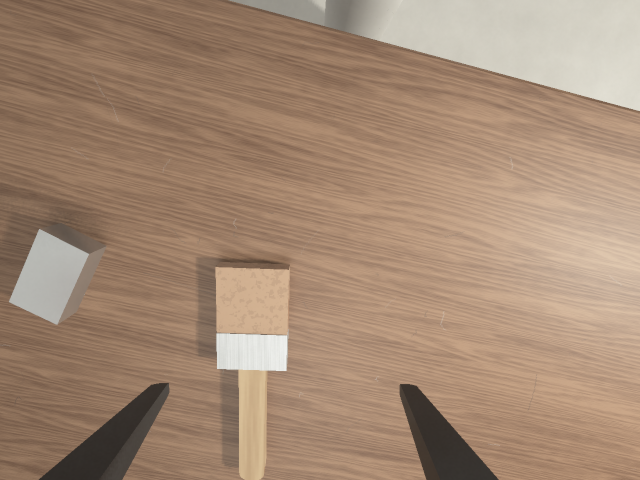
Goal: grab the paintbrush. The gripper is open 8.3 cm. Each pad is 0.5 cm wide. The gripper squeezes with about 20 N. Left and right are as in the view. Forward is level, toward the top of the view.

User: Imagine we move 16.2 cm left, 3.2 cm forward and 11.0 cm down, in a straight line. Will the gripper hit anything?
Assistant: No

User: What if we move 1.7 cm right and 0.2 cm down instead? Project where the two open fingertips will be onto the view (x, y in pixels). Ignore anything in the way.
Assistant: [217, 383] and [443, 384]

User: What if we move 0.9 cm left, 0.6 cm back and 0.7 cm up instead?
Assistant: [136, 415] and [377, 415]
